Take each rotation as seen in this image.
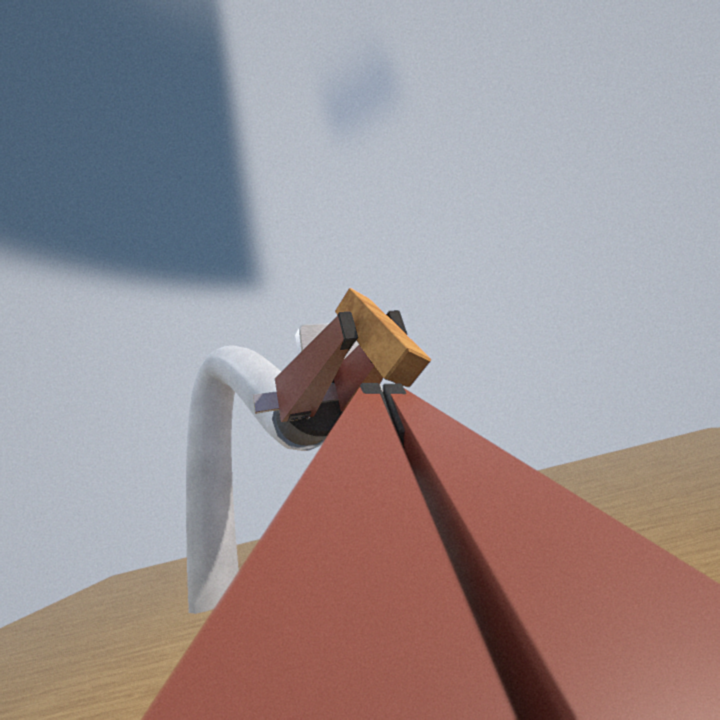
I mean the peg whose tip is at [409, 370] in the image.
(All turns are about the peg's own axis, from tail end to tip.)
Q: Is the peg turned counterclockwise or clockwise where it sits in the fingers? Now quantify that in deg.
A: 27° clockwise
